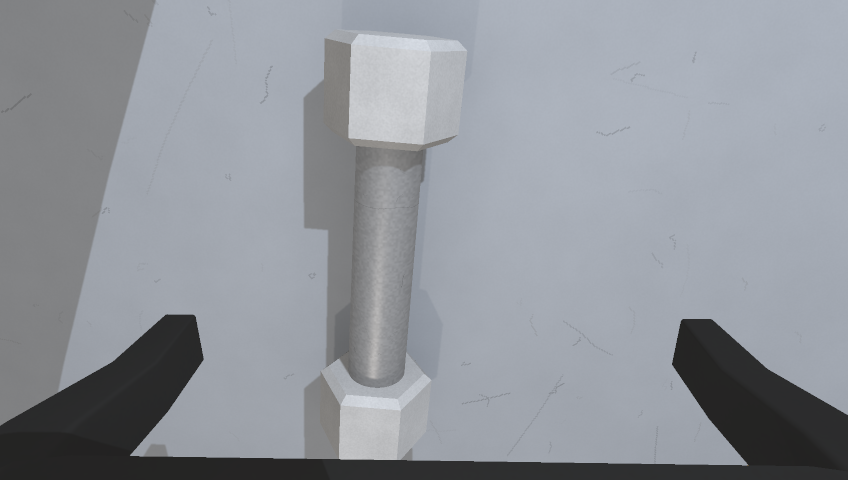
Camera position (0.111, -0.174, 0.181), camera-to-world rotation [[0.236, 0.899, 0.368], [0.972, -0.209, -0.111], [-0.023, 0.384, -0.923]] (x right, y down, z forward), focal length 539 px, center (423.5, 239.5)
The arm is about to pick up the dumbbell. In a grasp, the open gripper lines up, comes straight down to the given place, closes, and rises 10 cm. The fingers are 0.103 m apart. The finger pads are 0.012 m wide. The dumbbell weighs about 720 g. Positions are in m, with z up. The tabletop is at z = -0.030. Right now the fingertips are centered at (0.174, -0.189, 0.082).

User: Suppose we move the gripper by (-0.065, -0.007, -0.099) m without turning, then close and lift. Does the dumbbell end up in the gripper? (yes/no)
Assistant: no

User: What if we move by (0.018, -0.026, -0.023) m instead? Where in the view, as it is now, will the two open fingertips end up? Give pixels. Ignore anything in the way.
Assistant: (172, 363) and (547, 368)

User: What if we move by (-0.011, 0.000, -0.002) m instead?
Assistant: (182, 288) and (669, 292)

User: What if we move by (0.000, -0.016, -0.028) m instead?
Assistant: (189, 291) and (572, 294)

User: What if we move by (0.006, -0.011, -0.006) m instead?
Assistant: (175, 353) and (618, 358)

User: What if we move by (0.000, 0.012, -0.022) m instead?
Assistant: (277, 280) and (686, 283)

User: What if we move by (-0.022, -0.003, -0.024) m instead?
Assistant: (196, 212) and (618, 213)
